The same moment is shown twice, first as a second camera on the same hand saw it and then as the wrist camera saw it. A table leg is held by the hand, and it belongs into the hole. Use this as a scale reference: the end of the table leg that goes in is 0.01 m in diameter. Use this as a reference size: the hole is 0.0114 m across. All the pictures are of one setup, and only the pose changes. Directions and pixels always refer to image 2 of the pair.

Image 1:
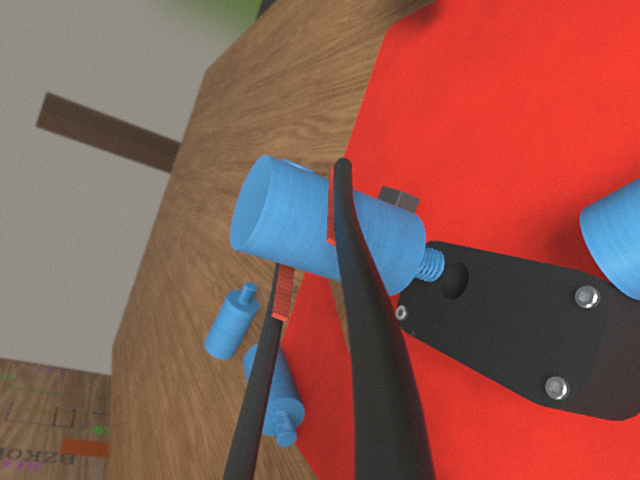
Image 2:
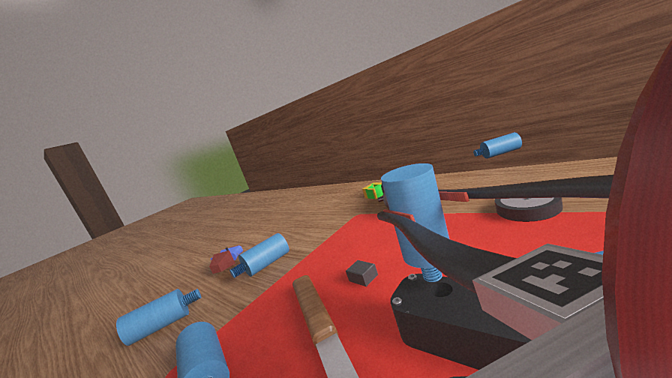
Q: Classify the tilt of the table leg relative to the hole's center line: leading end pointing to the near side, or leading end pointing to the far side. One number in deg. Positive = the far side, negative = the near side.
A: 0
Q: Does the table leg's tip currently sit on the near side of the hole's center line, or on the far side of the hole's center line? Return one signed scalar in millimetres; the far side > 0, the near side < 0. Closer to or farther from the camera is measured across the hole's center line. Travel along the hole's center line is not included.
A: 3.6
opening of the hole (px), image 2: x=441, y=289

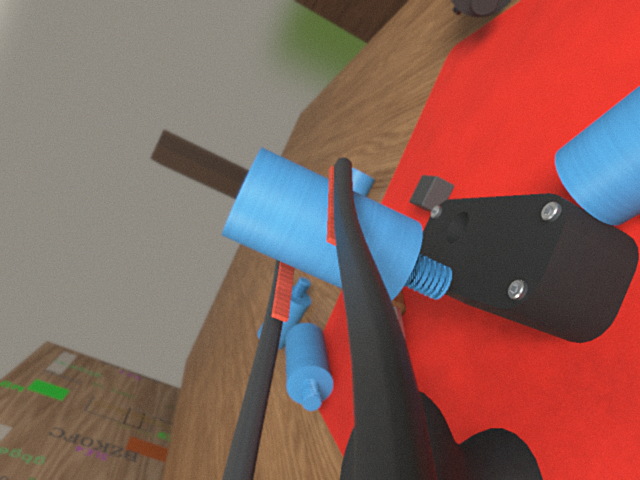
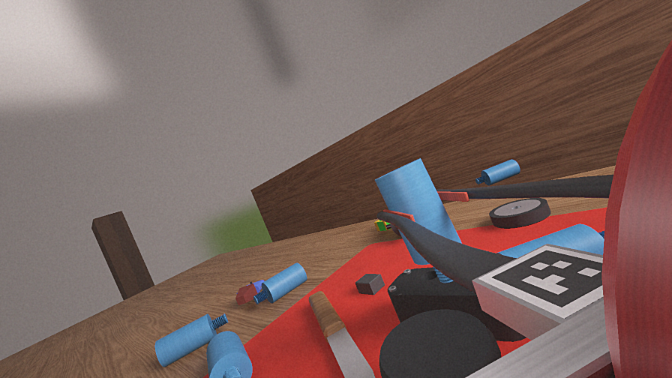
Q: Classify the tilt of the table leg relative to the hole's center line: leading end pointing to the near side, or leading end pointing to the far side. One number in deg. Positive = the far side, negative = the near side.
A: -2
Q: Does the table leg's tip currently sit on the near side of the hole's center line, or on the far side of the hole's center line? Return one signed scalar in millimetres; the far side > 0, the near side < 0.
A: -28.9
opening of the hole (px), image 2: x=429, y=275

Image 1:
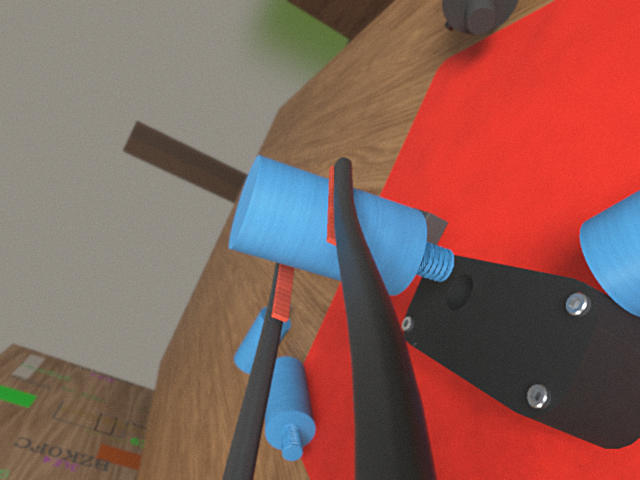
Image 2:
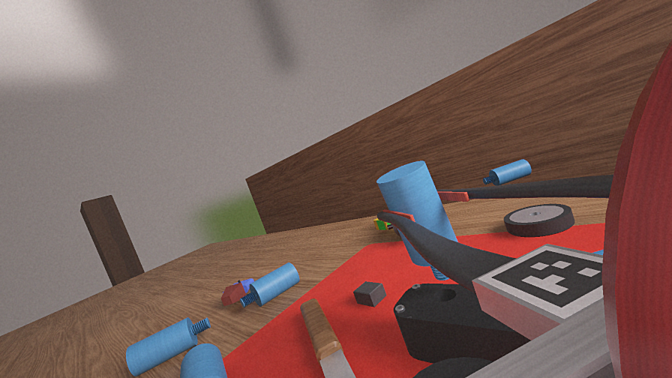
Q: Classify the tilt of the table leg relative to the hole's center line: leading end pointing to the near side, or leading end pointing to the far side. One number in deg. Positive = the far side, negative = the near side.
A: 7
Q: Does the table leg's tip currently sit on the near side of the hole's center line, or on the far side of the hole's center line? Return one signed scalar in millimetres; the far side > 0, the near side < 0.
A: 3.9
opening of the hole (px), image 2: x=444, y=295

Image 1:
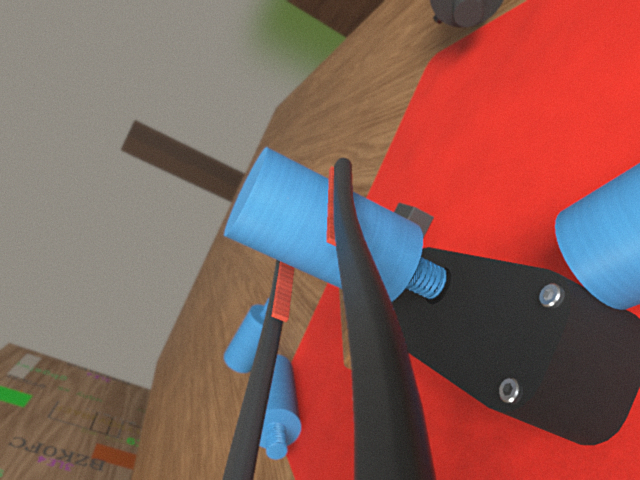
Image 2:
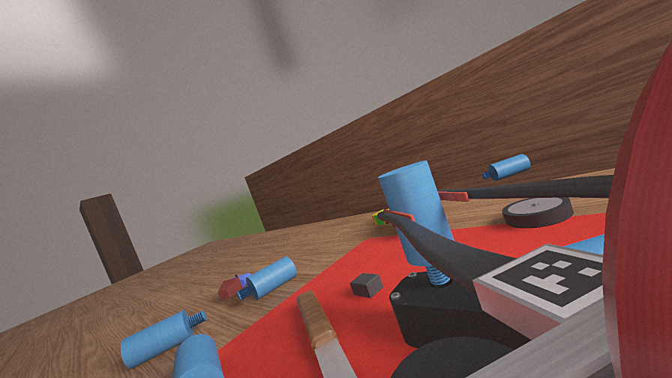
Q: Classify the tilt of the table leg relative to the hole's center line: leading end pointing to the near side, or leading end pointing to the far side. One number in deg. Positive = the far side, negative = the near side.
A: 0
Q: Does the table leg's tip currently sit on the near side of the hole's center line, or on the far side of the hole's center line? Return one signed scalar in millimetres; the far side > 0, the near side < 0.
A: 0.4
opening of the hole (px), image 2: x=440, y=282
